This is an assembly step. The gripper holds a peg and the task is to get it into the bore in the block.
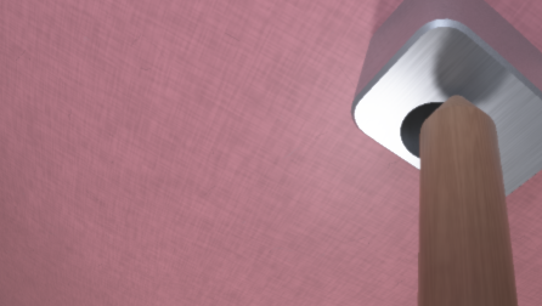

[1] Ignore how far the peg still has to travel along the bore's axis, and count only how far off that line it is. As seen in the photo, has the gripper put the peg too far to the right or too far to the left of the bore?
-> It has put it too far to the right.
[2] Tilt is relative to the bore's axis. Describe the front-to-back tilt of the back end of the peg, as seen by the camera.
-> Leaning away from the camera
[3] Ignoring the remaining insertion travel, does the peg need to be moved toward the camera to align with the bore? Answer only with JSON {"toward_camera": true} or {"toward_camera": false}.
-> {"toward_camera": false}
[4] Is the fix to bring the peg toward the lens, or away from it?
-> Away from the lens, 13.8 mm.
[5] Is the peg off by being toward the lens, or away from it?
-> Toward the lens, 13.8 mm.
